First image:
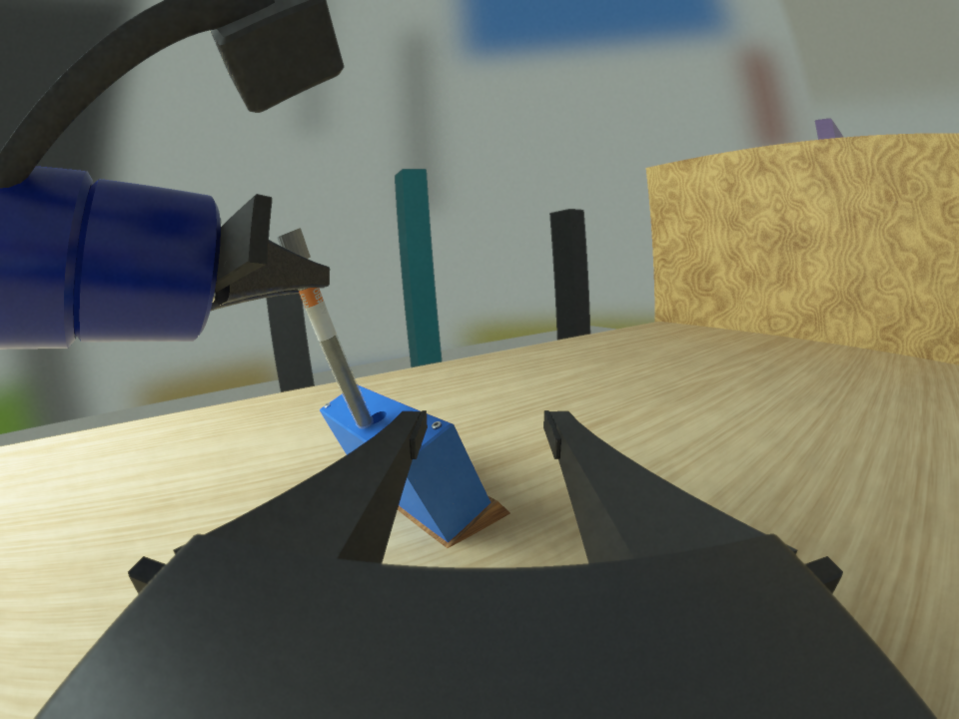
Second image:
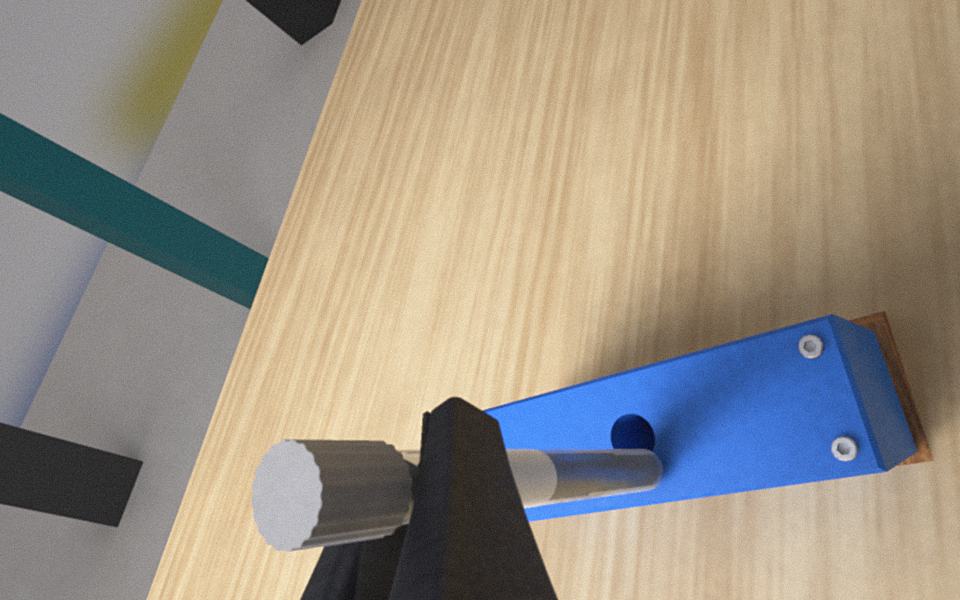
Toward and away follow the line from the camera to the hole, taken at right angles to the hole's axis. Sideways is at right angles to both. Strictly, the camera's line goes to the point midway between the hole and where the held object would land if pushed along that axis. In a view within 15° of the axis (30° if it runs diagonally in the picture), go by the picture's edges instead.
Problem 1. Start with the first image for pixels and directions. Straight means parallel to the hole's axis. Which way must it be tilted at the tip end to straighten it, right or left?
right

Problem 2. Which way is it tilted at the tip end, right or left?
left

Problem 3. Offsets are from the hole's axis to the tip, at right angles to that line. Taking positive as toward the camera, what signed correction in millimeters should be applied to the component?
-4.0 mm

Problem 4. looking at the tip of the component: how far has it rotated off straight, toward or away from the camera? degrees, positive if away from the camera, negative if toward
+3°

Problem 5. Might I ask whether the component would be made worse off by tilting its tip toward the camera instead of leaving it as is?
No

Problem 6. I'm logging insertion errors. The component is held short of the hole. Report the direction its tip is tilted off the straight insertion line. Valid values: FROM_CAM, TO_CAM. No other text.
FROM_CAM

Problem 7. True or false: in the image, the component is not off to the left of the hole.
False

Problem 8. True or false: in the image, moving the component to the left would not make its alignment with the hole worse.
False

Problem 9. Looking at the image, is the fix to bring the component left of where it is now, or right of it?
The fix is to bring it right.
